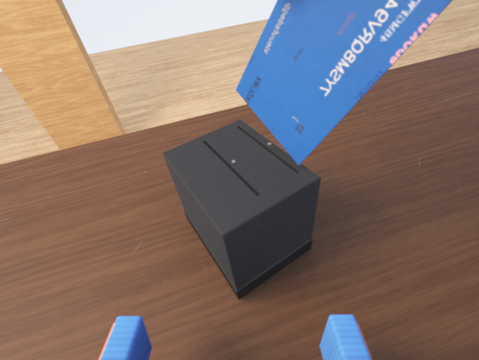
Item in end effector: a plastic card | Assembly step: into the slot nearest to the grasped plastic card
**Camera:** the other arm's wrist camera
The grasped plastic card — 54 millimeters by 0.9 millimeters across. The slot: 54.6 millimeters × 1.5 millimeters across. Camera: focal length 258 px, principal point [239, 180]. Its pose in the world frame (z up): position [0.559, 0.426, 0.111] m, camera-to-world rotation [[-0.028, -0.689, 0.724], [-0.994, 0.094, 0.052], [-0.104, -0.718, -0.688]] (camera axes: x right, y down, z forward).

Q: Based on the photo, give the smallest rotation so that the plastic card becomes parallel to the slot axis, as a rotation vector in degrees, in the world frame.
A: [-29, 9, 0]
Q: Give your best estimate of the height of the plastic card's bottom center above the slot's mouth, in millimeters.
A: 13.5
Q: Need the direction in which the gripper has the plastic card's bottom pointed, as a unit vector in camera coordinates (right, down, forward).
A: [-0.39, 0.56, 0.73]
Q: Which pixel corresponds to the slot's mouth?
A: [264, 146]
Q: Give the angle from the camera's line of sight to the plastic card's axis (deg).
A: 56
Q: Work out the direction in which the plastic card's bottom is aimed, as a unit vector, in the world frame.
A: [0.16, 0.48, -0.86]
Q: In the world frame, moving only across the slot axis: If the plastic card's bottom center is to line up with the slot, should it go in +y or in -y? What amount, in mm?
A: 1.2 mm +y
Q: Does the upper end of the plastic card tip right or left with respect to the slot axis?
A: right
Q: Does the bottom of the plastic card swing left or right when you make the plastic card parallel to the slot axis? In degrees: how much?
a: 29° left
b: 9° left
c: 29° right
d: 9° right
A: c
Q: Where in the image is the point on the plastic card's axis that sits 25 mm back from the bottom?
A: [291, 85]
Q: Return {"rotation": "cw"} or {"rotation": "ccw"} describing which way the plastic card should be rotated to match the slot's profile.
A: {"rotation": "cw"}
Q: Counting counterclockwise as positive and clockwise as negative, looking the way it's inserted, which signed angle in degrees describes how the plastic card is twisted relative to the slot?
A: 6°
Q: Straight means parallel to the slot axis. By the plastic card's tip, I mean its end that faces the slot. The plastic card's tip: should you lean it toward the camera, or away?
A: toward
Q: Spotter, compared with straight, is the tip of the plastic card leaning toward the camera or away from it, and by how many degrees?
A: Away from the camera, 8°
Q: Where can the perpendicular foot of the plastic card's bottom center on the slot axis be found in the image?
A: [263, 125]
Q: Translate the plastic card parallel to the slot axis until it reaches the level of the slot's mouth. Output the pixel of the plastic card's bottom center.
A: [266, 146]
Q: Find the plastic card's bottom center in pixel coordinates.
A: [265, 125]
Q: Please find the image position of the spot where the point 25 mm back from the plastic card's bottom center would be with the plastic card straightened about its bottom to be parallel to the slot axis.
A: [263, 77]
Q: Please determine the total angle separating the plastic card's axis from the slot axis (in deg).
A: 30
